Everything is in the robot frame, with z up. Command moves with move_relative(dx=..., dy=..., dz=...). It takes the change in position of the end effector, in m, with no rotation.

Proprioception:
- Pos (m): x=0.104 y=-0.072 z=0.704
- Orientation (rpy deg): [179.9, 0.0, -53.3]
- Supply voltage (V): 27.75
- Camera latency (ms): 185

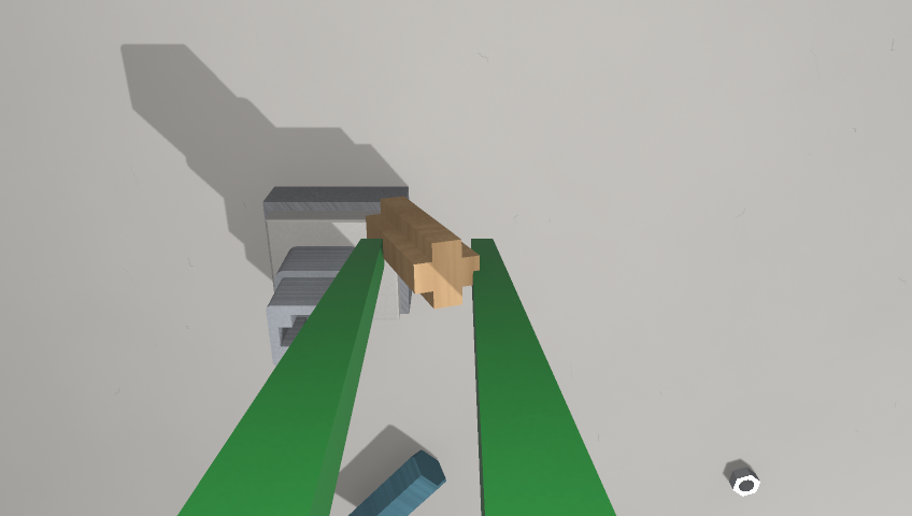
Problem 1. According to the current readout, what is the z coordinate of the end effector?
0.704

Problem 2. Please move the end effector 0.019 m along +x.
move_relative(dx=0.019, dy=0.000, dz=0.000)
